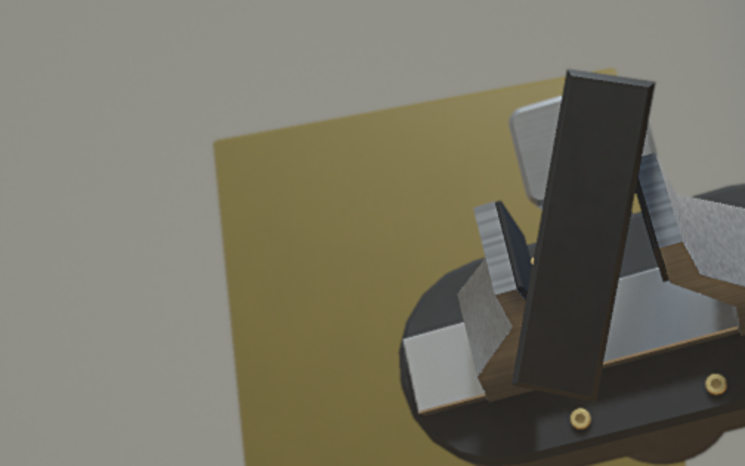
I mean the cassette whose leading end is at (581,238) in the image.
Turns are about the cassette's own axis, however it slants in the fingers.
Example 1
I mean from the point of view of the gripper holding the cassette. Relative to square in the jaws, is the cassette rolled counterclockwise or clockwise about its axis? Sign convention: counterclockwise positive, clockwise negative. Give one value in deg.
+27
